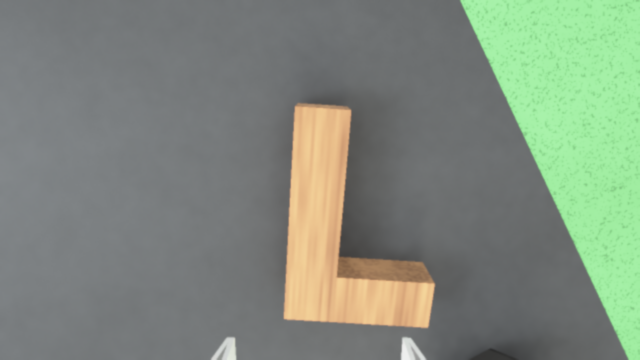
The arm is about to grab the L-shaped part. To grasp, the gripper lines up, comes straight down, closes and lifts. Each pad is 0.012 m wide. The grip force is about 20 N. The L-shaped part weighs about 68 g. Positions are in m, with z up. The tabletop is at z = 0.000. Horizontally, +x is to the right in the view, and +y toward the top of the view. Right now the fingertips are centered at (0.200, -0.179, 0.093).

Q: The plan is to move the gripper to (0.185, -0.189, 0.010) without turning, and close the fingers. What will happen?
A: A finger hits the L-shaped part on the way in.

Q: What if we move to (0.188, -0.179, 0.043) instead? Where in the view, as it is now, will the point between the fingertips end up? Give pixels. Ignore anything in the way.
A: (293, 283)

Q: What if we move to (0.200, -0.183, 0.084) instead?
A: (318, 345)
